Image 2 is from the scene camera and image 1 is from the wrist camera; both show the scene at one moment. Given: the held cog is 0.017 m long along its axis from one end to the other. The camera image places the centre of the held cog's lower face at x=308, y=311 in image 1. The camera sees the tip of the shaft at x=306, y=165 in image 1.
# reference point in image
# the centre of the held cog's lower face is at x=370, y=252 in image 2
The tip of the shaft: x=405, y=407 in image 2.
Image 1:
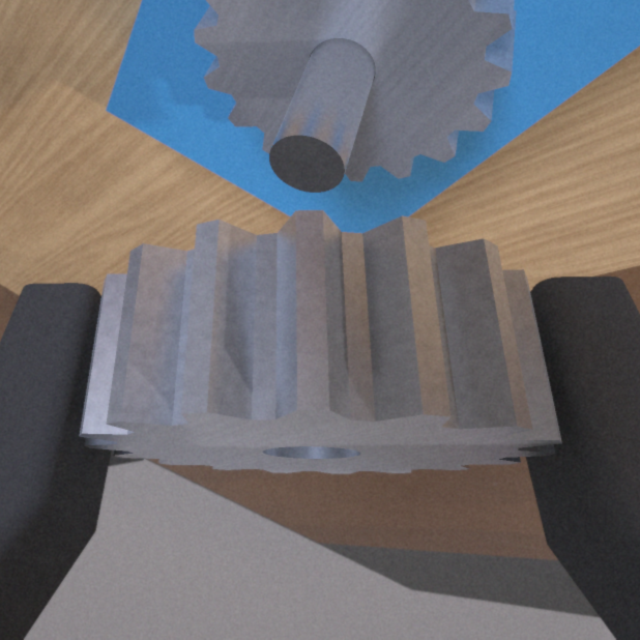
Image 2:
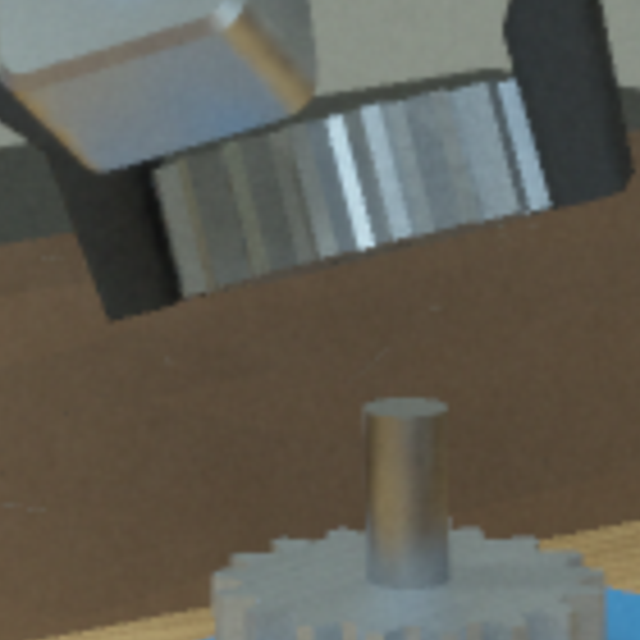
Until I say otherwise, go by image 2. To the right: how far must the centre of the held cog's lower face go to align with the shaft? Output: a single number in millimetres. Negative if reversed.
4
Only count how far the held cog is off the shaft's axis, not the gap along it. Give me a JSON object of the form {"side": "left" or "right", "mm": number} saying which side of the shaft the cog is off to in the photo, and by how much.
{"side": "left", "mm": 4}
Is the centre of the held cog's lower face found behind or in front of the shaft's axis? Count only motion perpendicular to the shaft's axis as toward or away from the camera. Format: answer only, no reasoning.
Behind
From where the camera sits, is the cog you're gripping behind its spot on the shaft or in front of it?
Behind
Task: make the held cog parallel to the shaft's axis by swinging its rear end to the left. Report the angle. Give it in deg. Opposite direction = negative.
-13
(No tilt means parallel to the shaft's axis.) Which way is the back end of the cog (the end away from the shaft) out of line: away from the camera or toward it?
Away from the camera
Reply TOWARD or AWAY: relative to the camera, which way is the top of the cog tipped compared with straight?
AWAY
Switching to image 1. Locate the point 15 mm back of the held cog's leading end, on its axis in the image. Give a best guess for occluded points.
x=311, y=436
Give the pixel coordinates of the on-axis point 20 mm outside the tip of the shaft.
x=263, y=282
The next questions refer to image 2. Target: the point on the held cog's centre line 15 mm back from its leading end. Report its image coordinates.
x=341, y=140
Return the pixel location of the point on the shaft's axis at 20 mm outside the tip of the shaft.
x=402, y=254
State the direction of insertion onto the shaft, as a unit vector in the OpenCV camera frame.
[0.04, 0.99, 0.15]
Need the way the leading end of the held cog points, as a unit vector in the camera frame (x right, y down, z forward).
[0.23, 0.97, -0.10]
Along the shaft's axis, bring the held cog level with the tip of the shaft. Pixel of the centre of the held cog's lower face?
x=372, y=394
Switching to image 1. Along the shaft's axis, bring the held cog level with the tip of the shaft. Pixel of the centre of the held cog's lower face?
x=340, y=203
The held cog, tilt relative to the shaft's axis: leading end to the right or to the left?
Left
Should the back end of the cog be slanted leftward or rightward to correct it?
It should be slanted leftward.
